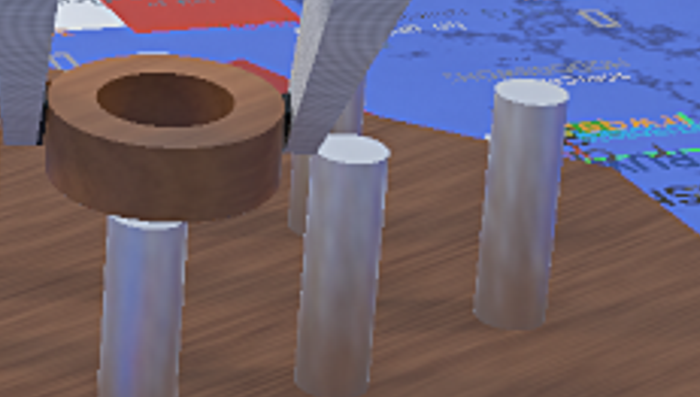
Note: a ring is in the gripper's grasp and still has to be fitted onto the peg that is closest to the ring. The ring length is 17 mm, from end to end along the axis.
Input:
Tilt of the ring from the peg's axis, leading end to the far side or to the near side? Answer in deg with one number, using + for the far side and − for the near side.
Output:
2
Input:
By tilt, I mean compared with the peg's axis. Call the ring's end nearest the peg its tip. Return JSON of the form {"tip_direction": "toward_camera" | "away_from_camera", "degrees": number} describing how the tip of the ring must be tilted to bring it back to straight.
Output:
{"tip_direction": "toward_camera", "degrees": 2}
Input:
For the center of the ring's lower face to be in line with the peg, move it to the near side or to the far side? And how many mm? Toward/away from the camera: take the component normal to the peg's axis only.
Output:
far side, 17.9 mm
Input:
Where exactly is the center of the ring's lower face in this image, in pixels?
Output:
(162, 172)
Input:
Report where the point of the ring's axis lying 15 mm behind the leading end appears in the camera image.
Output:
(165, 108)
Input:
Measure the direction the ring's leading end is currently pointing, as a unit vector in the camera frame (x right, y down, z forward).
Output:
[0.00, 0.95, 0.32]
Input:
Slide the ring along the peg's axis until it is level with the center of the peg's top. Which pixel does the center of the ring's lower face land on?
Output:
(157, 246)
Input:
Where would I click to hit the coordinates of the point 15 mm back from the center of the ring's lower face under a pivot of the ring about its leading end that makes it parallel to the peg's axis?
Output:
(166, 108)
